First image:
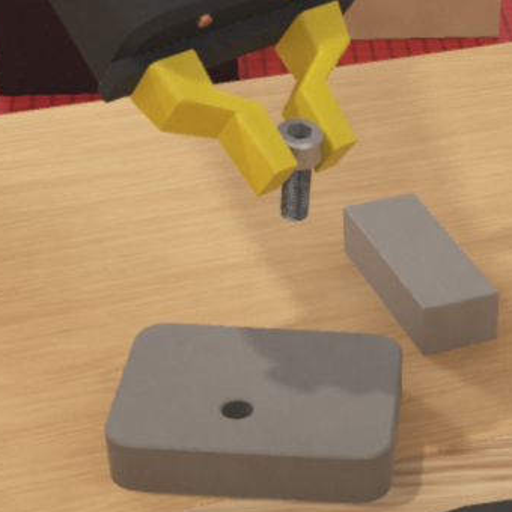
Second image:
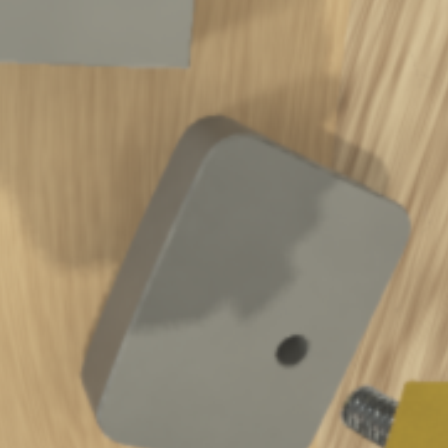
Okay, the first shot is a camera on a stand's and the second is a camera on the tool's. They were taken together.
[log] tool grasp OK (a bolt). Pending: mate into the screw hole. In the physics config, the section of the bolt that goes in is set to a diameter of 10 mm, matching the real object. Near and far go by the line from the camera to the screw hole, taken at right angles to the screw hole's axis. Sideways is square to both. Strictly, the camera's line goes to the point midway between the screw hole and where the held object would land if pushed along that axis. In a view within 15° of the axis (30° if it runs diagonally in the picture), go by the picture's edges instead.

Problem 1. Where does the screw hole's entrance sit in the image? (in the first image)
(237, 408)

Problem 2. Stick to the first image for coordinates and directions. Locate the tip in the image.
(294, 213)

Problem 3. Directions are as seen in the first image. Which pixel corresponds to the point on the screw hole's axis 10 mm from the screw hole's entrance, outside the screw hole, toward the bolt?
(235, 385)

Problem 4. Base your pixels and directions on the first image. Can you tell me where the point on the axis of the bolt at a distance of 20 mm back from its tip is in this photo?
(297, 166)

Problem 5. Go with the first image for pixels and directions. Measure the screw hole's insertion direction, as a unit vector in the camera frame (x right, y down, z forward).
[-0.05, 0.76, 0.65]

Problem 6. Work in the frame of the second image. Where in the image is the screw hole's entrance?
(293, 351)

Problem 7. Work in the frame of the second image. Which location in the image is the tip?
(357, 405)

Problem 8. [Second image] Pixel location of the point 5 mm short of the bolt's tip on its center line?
(377, 417)

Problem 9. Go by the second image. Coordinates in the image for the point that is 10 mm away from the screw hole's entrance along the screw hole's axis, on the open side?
(311, 369)

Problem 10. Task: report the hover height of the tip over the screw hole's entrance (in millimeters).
61.0

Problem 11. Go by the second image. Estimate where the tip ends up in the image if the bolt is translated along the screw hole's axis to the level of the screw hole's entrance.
(226, 274)

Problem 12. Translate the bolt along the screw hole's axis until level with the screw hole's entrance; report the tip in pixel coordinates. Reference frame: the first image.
(299, 358)

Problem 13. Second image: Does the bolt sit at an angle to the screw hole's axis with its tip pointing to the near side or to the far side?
near side

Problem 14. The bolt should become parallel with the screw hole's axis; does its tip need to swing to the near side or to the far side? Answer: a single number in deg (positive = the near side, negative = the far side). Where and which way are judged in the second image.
-6

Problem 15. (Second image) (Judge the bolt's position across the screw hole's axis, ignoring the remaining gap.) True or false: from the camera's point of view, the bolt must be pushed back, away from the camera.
True

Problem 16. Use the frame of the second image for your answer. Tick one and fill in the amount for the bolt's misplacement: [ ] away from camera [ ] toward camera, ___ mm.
Toward camera, 36.6 mm

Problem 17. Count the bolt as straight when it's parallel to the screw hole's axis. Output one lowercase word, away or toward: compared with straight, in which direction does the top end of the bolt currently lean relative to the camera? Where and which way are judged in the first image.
toward

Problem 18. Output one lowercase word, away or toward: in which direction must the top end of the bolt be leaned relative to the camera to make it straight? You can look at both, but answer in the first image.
away

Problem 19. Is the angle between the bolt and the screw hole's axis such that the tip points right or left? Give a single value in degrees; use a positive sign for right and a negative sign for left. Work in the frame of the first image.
-4

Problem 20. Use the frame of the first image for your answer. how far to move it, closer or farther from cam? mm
closer, 28.6 mm
